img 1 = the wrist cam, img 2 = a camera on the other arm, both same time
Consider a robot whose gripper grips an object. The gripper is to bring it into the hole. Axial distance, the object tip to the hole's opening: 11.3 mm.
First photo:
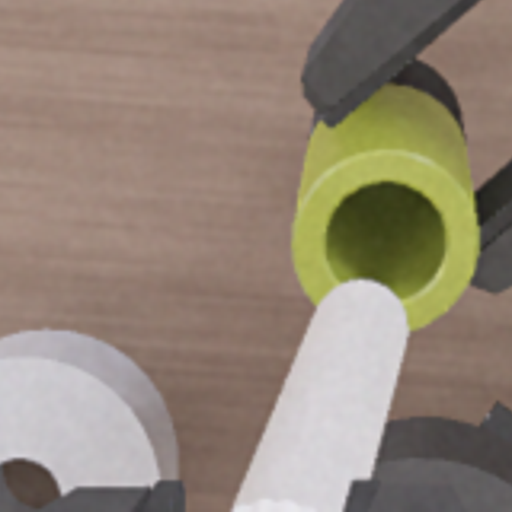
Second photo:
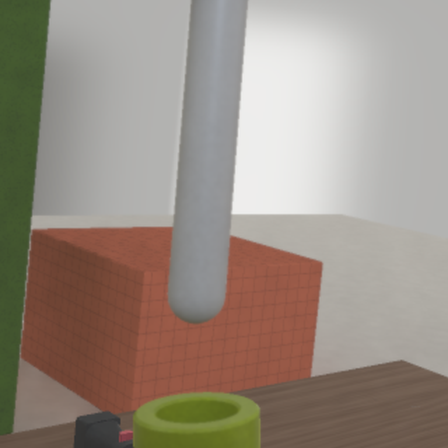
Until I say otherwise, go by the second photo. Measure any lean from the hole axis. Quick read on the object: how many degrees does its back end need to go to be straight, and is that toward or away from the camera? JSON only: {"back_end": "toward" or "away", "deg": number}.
{"back_end": "toward", "deg": 3}
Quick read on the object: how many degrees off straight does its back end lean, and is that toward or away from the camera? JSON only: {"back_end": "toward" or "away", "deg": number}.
{"back_end": "away", "deg": 3}
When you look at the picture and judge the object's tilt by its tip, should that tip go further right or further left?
The tip should go further right.
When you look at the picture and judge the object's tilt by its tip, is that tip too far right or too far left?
The tip is too far left.
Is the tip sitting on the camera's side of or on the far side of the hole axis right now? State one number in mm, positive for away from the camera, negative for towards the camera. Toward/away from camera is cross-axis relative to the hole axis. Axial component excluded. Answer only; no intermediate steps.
3.2
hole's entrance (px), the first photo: (385, 243)
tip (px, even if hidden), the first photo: (365, 314)
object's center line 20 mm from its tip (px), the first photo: (334, 403)
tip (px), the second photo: (194, 323)
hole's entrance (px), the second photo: (197, 409)
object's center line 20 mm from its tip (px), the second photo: (205, 181)
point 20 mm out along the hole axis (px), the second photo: (196, 264)
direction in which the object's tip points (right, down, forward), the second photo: [-0.07, 1.00, -0.05]
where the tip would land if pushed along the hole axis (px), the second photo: (194, 402)
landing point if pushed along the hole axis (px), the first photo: (367, 272)
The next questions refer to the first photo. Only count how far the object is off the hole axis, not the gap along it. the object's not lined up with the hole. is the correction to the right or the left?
to the right
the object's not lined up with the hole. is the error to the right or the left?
to the left
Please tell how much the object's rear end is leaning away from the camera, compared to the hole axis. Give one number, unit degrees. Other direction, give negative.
0
